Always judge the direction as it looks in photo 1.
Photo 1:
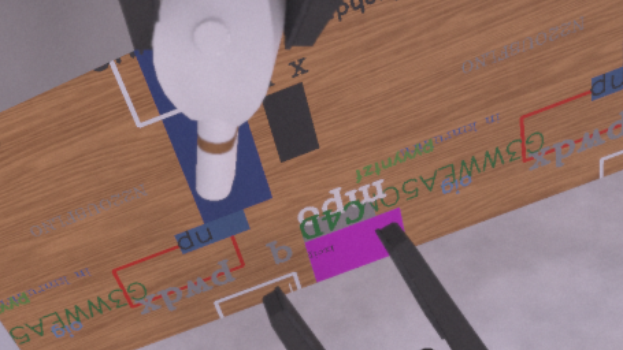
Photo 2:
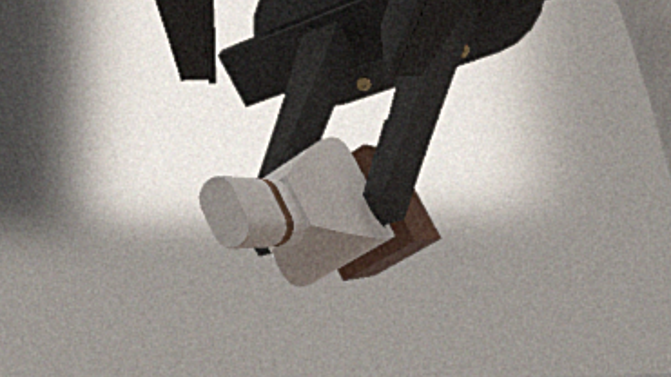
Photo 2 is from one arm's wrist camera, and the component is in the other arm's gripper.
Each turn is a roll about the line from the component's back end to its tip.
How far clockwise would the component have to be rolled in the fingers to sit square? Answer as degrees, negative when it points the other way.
-15

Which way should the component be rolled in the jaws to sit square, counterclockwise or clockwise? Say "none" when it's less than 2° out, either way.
Counterclockwise
